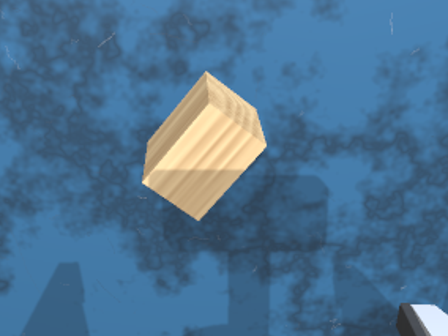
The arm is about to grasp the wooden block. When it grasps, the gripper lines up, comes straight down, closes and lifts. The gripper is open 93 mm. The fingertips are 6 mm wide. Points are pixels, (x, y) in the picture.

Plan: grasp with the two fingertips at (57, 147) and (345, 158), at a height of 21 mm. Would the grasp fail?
No.
